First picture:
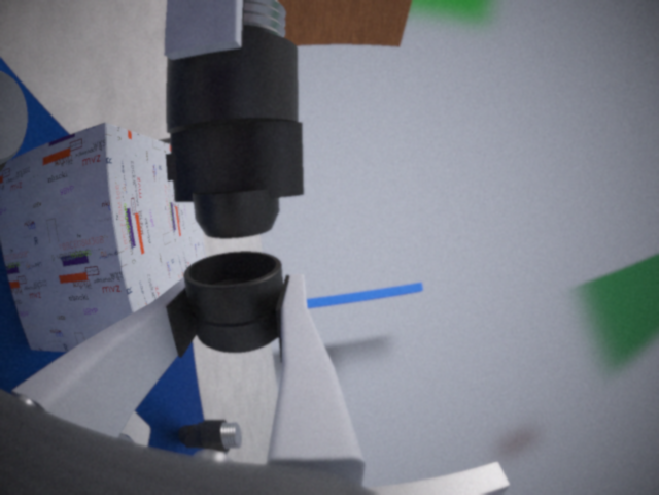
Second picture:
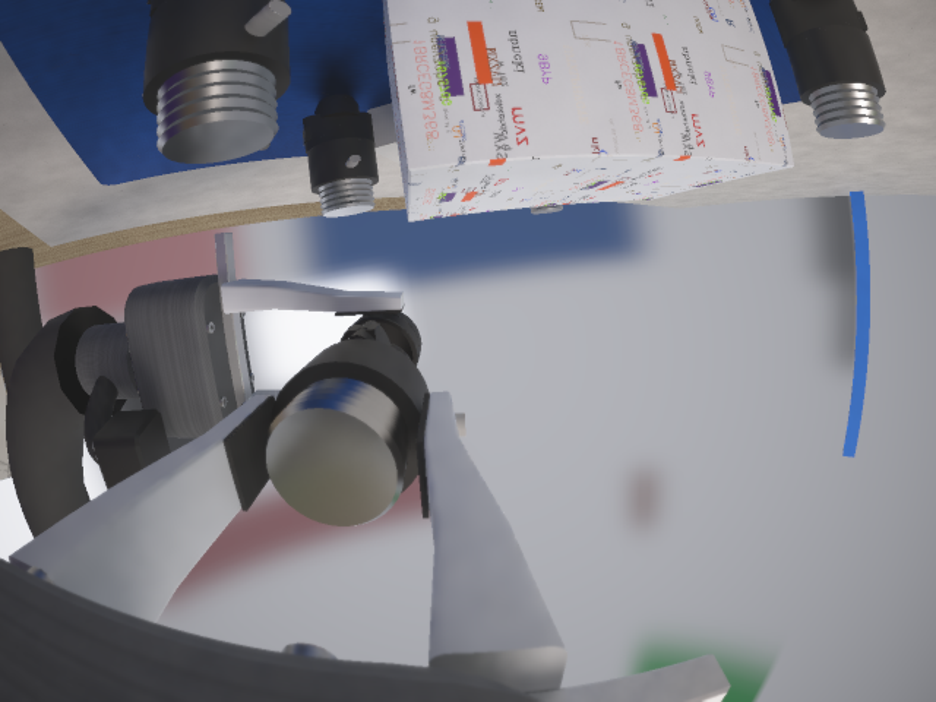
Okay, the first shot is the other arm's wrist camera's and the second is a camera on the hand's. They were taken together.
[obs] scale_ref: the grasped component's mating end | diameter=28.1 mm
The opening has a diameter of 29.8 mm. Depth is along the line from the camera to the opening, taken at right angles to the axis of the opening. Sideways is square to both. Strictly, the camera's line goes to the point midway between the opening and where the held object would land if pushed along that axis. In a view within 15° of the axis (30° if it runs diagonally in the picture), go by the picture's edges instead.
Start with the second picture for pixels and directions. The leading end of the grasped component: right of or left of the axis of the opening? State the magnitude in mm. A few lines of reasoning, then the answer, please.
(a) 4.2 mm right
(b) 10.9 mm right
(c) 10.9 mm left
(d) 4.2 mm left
Tip at [380, 372], opening at [376, 357]
Gap along the axis ≈ 11.6 mm
Pushed straight in, it lands at [385, 363]
Its miss has a component of 10.4 px right
Scale that way ≈ 2.45 px/mm
Offset = 10.4 / 2.45 = 4.2 mm
Answer: a
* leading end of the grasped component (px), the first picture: [238, 229]
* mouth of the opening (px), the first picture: [232, 266]
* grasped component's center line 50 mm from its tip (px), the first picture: [232, 76]
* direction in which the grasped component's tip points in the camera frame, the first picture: [0.01, 0.95, 0.30]
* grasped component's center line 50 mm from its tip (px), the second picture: [351, 427]
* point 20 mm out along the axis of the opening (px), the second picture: [367, 373]
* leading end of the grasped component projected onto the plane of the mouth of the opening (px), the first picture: [241, 262]
